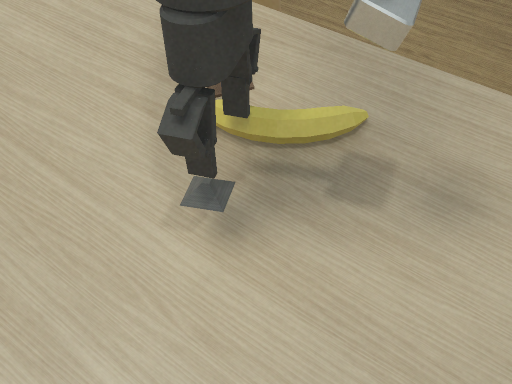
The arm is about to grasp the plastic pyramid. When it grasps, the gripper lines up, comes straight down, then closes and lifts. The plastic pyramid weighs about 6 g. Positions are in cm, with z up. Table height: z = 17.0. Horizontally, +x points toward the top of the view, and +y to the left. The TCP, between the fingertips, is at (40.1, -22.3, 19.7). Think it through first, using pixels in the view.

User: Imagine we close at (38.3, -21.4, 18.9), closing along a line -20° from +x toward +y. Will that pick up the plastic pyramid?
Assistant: Open fingertips: (189, 195) and (225, 138)
Their height above the table: 1.9 cm
Way in: clear.
Between the pads: nothing. They close 0.5 cm short of it.
Answer: No.
